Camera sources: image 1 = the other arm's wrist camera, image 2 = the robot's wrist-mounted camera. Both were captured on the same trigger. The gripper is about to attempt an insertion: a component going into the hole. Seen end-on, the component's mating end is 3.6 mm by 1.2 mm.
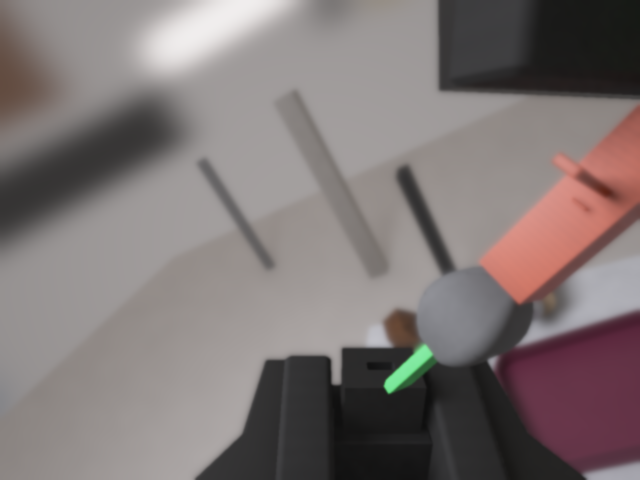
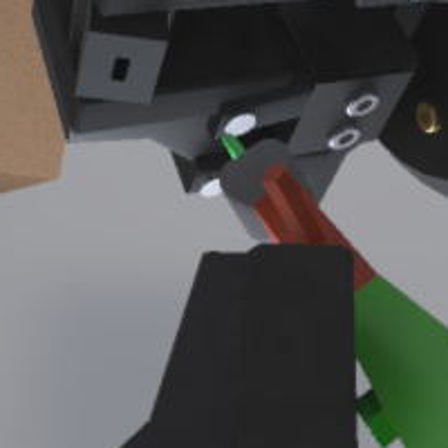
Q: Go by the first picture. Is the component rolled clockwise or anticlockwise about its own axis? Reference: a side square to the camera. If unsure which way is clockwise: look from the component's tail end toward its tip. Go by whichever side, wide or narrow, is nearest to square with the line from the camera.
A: clockwise

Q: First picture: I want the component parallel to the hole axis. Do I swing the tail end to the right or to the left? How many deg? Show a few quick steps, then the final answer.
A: Tip at (393, 387)
20 mm back along its center line: (535, 259)
If it were straight, that would be at (409, 212)
The difference has a component of 129.8 px to the right
At about 12.14 px/mm, that's 129.8 / 12.14 = 10.7 mm
Its tail end leans asin(10.7 / 20) = 32° that way, so its tip points to the left
Final answer: left, 32 degrees

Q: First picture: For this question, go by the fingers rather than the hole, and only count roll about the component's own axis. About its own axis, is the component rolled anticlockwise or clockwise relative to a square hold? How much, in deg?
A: anticlockwise, 27 degrees

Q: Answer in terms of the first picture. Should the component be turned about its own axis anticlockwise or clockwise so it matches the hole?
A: clockwise

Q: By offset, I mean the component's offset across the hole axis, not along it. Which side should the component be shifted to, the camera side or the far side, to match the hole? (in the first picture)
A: The far side, 13.1 mm.

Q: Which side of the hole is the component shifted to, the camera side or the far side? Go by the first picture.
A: The camera side, 13.1 mm.

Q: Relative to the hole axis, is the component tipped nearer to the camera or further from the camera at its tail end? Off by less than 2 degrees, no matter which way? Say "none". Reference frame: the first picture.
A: nearer

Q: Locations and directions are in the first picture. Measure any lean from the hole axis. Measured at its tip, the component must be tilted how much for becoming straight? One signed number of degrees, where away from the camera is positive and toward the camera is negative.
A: -3°

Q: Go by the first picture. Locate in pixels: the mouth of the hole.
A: (380, 366)

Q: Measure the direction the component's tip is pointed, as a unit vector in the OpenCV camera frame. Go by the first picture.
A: [-0.51, 0.72, 0.47]

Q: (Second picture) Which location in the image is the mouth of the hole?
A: (120, 69)

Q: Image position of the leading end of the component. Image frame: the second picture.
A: (230, 143)

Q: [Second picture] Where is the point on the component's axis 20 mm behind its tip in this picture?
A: (295, 225)

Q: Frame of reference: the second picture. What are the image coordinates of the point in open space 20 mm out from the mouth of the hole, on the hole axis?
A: (109, 218)

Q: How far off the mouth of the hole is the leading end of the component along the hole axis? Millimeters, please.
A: 8.3 mm

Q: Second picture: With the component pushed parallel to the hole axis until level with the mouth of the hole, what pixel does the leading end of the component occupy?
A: (228, 88)

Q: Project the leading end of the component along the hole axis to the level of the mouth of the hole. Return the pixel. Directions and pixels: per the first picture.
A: (388, 442)

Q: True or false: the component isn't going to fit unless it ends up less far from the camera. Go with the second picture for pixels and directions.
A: True

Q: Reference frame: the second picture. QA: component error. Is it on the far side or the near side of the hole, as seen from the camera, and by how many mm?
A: Far side, 3.5 mm
